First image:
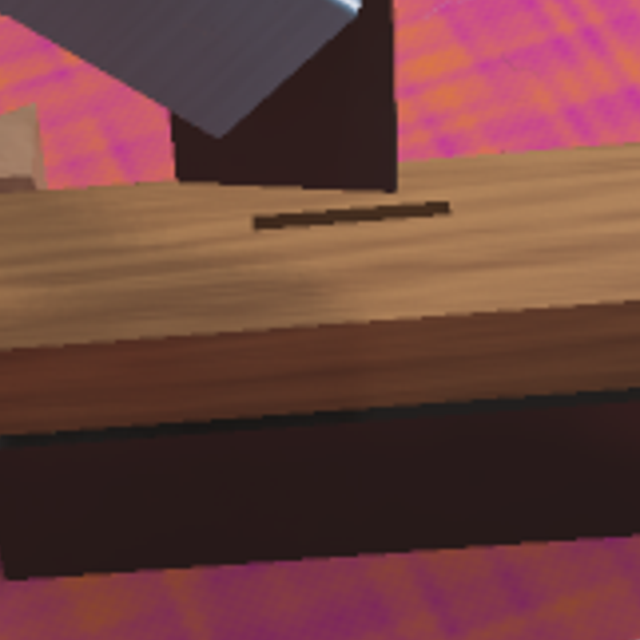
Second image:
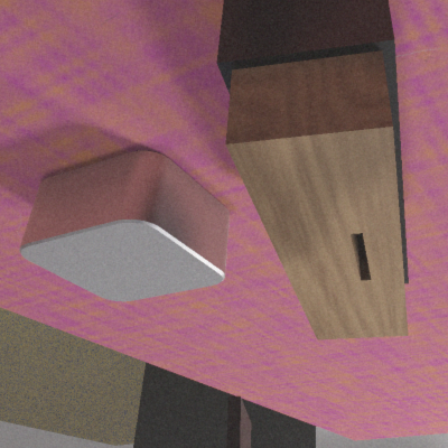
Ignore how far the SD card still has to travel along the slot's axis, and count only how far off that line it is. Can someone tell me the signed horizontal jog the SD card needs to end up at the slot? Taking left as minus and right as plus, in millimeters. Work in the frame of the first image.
+7.0 mm
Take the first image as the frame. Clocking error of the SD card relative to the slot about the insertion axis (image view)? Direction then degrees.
CW 9 deg
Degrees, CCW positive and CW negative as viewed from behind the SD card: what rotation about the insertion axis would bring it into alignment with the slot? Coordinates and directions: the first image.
9°
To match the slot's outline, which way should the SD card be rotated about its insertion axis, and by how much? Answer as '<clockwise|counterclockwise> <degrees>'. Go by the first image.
counterclockwise 9
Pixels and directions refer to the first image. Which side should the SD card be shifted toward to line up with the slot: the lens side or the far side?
the far side
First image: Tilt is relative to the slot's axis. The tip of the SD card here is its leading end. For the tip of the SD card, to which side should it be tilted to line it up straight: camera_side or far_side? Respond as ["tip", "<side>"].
["tip", "far_side"]
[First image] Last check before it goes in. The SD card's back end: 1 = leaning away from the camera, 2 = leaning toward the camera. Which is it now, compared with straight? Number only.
1
